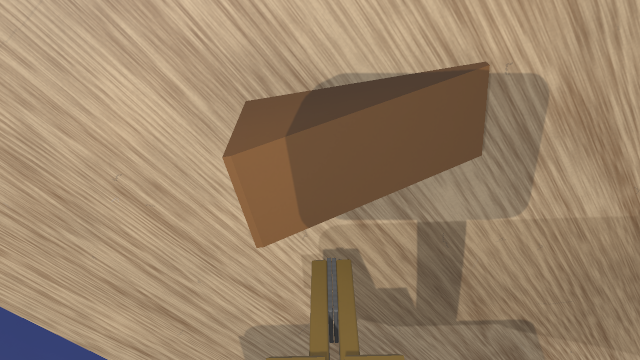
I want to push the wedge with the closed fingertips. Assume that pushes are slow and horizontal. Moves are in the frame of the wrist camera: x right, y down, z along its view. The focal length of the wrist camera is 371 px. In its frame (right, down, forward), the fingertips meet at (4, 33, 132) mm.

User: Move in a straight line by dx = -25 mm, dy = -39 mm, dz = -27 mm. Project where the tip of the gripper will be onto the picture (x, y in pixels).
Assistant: (248, 159)

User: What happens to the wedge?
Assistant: It slides, and turns clockwise by about 40° (seen from above).

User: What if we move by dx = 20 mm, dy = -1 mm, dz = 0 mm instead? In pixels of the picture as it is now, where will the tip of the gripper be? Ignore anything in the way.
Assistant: (389, 270)

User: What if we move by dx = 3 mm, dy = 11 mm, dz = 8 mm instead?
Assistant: (339, 298)

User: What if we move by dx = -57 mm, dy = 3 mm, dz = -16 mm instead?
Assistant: (150, 297)

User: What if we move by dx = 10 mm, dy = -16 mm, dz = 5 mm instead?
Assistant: (359, 226)

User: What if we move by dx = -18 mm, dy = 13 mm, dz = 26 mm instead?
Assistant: (287, 289)

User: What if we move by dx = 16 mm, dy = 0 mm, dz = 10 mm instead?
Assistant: (372, 267)
